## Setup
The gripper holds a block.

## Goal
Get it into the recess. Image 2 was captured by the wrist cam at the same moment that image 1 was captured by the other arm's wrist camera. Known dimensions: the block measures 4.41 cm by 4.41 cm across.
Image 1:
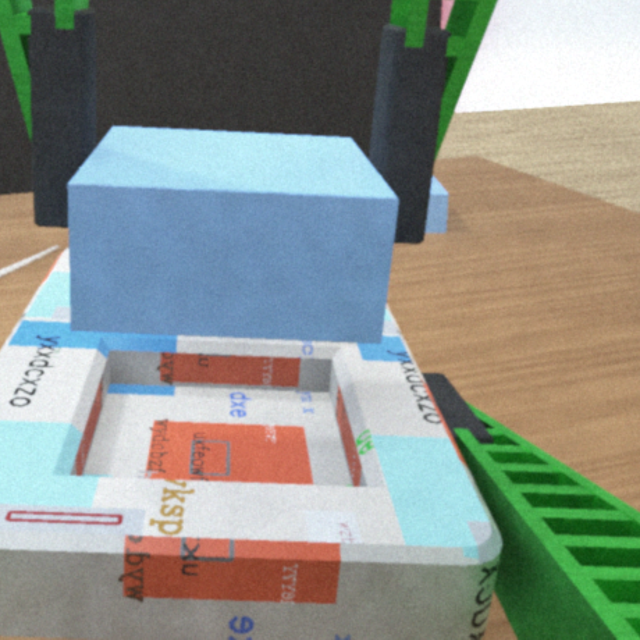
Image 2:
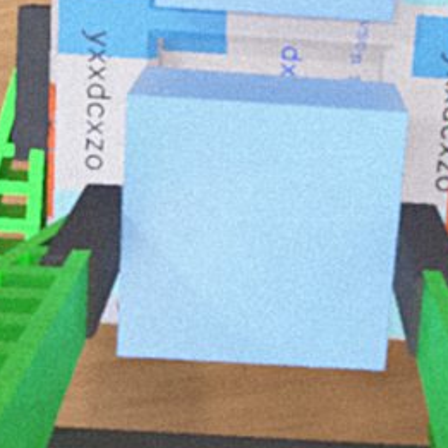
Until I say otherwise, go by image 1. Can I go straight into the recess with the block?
Yes. It's lined up and straight, so slide it straight in.

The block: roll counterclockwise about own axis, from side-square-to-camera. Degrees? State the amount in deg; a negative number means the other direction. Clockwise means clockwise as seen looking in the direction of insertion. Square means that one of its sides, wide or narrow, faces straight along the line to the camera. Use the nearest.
0.9
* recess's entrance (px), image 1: x=220, y=400
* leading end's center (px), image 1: x=226, y=283
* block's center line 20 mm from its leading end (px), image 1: x=232, y=165
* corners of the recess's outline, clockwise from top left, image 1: x=109, y=340, x=333, y=350, x=369, y=479, x=68, y=468
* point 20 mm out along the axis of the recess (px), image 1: x=226, y=294
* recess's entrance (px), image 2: x=264, y=156
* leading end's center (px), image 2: x=262, y=192
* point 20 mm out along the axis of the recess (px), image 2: x=262, y=189
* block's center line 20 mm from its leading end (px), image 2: x=259, y=233
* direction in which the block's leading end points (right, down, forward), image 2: [-0.02, -0.20, 0.98]
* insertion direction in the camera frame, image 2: [-0.02, -0.20, 0.98]
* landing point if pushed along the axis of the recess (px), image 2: x=264, y=156
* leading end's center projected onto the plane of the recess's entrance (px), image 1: x=220, y=400
